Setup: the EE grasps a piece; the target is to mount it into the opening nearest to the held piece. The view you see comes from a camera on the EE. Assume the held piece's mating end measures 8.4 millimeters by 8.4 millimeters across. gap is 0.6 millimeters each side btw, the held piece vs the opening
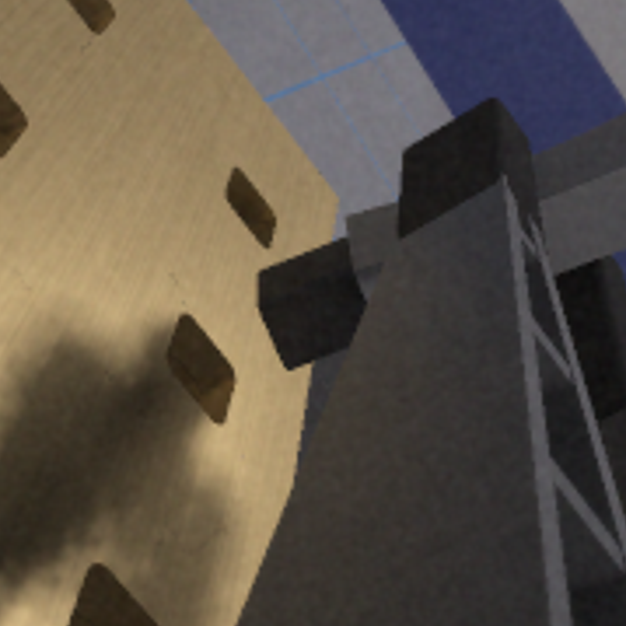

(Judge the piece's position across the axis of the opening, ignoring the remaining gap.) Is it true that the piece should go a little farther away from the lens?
No

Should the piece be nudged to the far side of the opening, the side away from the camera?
No

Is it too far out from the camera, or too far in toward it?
Too far out from the camera, 4.2 mm.

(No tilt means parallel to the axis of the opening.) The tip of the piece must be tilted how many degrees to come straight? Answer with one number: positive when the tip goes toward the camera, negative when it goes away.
-14.5°

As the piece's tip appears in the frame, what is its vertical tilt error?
Tip tilted up

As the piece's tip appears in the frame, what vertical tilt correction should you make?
Tip tilted down
